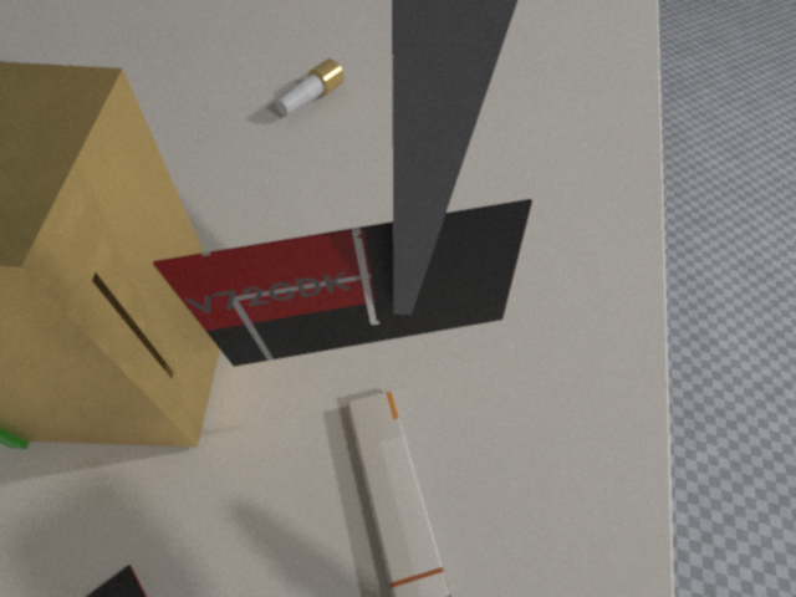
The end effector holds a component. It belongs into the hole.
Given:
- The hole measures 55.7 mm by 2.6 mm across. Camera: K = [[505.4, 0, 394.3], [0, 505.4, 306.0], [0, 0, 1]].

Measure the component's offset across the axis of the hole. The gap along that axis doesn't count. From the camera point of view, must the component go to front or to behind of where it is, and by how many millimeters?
To behind, 6 mm
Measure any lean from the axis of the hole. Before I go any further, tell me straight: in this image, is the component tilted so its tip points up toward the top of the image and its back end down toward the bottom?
No
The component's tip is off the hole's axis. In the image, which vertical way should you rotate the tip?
Up
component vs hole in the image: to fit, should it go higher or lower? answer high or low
low
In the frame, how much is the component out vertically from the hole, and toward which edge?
4 mm, toward the top edge
